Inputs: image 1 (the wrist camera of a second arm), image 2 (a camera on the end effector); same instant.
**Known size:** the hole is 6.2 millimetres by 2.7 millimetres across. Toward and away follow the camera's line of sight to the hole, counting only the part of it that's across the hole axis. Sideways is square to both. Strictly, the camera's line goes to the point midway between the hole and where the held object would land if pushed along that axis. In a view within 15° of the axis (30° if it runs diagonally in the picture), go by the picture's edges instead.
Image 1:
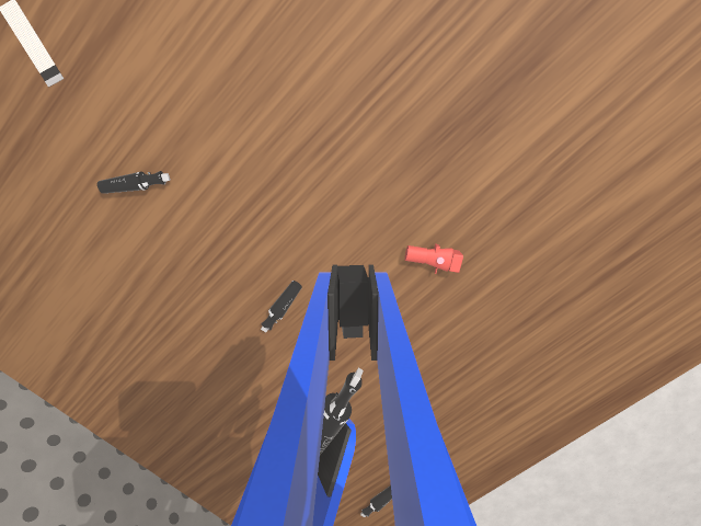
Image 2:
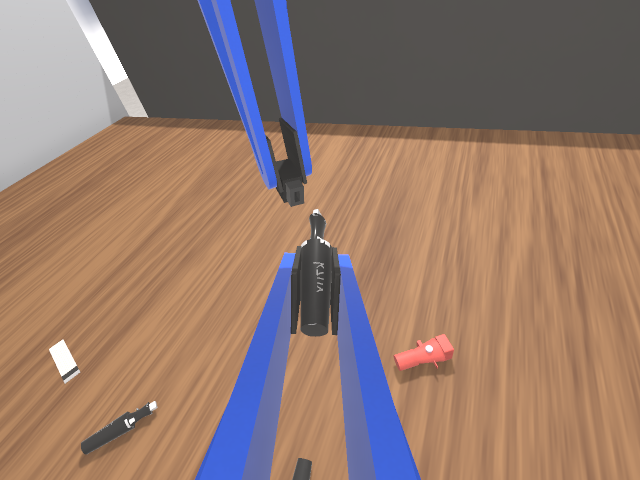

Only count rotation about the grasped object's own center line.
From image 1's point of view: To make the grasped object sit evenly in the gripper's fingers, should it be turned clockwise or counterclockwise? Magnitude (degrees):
22° counterclockwise

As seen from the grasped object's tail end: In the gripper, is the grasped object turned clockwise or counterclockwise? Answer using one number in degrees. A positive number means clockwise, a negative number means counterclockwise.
-22

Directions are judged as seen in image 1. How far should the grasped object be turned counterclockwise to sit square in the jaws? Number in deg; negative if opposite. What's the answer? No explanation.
22

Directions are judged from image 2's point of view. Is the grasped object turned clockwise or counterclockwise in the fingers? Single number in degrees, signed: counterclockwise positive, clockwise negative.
22
